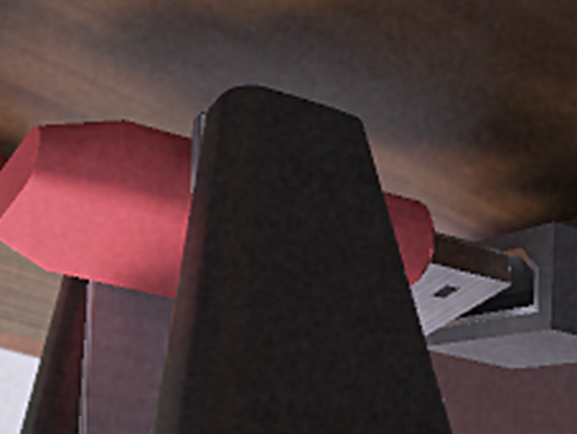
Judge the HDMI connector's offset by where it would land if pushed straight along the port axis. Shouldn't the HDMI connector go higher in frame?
Yes

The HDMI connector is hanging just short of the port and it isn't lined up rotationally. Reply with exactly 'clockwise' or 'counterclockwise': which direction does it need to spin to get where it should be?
clockwise
